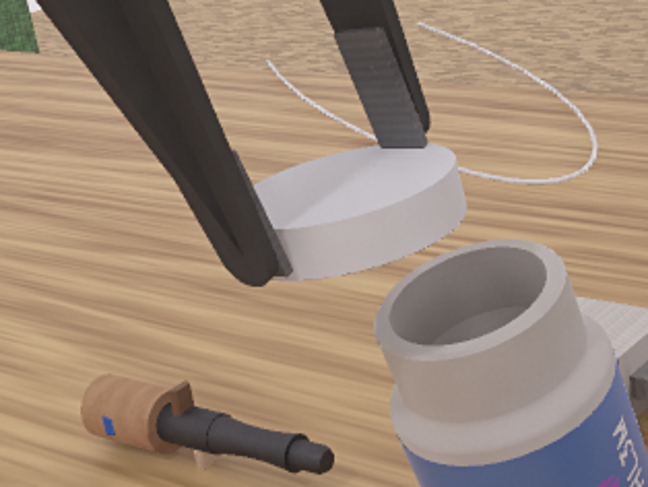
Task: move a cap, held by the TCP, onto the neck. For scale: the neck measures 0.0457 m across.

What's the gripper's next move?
Tilt the cap's tail end 8° left and 8° closer to the camera, pivoting on its leading end. Move the cap 17.9 mm right and 5.9 mm farther from the camera. Then push it straight on.

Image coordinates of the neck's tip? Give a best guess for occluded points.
[467, 294]

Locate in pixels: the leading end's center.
[354, 233]

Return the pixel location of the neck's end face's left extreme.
[377, 330]

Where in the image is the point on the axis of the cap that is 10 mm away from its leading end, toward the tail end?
[342, 189]

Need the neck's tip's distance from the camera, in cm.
31.0 cm

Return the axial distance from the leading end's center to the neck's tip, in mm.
27.8 mm

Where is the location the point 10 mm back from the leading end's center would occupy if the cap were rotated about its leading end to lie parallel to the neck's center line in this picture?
[337, 193]

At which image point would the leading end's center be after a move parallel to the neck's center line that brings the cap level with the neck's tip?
[398, 336]
